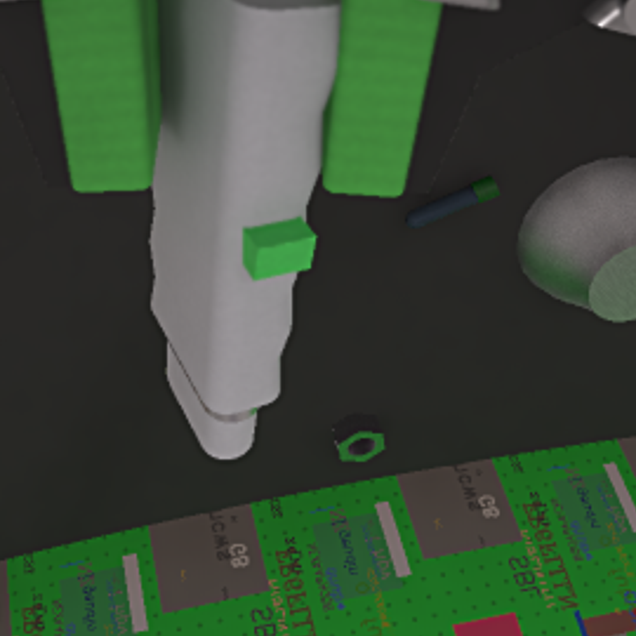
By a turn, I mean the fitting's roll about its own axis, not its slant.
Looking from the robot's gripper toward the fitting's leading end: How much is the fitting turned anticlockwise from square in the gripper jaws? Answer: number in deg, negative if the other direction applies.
25
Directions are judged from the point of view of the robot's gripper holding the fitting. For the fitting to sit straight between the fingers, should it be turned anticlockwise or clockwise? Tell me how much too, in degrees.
25 degrees clockwise
